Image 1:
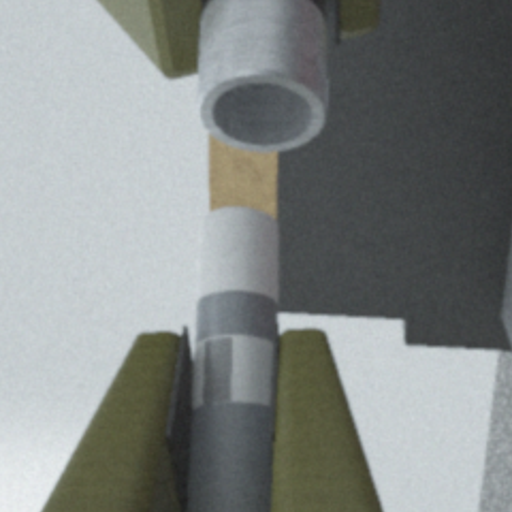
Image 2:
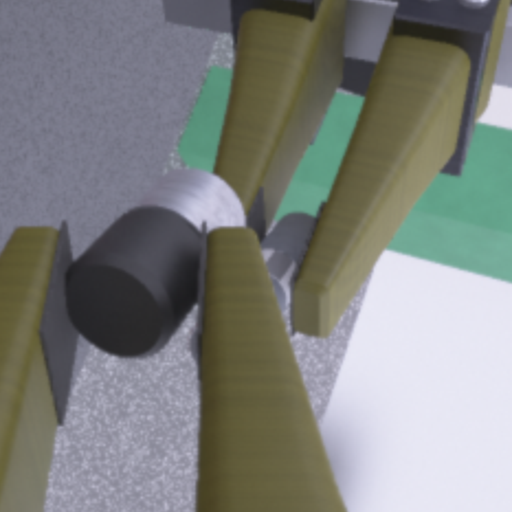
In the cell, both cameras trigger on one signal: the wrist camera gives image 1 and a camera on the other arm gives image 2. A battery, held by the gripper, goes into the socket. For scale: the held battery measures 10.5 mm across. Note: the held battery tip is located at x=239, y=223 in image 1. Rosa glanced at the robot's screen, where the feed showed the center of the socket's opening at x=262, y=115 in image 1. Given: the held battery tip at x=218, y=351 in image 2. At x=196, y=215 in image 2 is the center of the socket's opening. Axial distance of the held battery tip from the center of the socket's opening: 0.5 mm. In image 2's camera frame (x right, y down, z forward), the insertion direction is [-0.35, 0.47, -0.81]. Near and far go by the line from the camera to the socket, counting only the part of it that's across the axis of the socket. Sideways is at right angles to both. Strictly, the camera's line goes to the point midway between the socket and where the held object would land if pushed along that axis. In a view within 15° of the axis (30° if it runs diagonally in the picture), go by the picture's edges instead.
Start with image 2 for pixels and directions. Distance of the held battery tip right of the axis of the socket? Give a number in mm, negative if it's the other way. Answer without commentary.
14.1
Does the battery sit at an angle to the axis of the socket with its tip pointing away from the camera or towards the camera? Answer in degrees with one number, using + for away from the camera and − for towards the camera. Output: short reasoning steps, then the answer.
Tip at x=218, y=351
30 mm back along its center line: x=279, y=267
If it were straight, that would be at x=279, y=257
The difference has a component of 8.4 px away from the camera
At about 4.73 px/mm, that's 8.4 / 4.73 = 1.8 mm
Its rear end leans asin(1.8 / 30) = 3° that way, so its tip points towards the camera
Answer: -3
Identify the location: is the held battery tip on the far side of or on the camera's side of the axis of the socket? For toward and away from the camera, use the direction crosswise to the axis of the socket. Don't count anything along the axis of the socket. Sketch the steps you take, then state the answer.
Image 2: tip at x=218, y=351, socket at x=196, y=215
Image 1: tip at x=239, y=223, socket at x=262, y=115
Let g be the gap along the axis, d the offset away from image 2's camera, and s the offset to the right in image 2
s ≈ 14.1 mm
In image 2 it looks -13.1 mm out along the axis: 0.57 g - 0.82 d + 0.08 s = -13.1
In image 1 it looks 14.1 mm out along the axis: 0.79 g + 0.52 d + 0.32 s = 14.1
Solving: g = 0.5 mm, d = 17.7 mm
Answer: Far side
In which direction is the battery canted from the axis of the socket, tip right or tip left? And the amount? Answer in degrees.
Left, 2°
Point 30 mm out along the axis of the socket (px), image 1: x=258, y=365
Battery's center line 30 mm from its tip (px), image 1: x=233, y=444
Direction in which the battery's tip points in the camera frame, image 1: [-0.02, -0.93, 0.36]
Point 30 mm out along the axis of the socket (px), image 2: x=264, y=136
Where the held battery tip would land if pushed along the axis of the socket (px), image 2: x=217, y=352
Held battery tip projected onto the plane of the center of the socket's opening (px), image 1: x=239, y=220
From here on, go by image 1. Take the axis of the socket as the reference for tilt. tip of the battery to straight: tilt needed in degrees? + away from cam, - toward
+4°
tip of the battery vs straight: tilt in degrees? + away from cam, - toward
-4°
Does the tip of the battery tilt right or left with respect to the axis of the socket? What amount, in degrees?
0°
